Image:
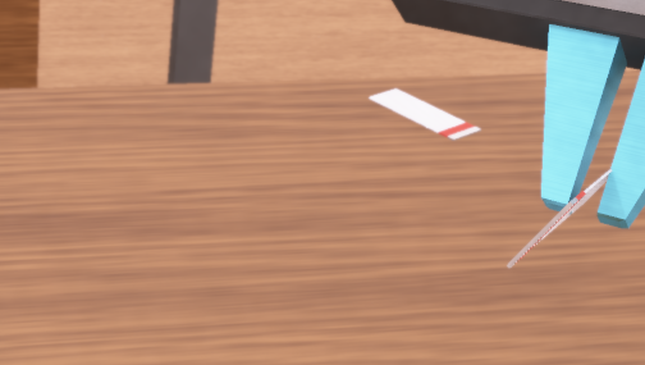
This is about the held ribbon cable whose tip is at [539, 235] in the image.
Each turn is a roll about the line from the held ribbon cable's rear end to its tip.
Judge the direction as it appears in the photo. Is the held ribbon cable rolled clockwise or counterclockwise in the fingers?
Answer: clockwise

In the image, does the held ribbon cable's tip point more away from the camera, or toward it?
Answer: toward

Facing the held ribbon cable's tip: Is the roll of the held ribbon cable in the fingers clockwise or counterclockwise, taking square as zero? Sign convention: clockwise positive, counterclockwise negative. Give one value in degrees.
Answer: 31

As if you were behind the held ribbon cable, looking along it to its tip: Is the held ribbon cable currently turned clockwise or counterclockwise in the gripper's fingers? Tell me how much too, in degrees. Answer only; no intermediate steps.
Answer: counterclockwise, 31°
